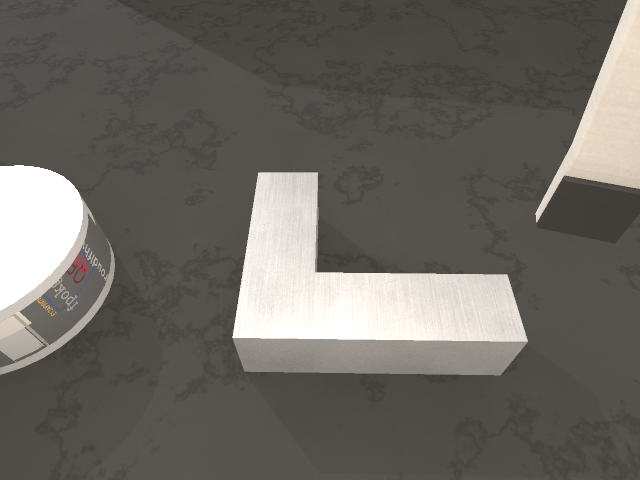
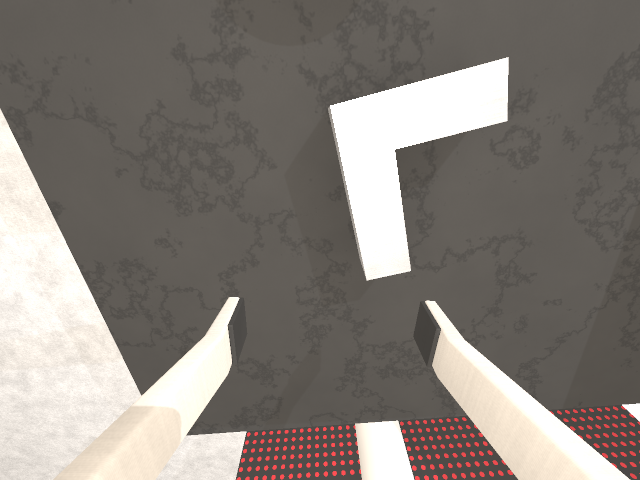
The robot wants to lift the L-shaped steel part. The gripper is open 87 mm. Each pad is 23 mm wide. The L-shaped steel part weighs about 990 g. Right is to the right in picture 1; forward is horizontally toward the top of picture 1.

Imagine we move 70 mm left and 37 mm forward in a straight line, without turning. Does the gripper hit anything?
No.
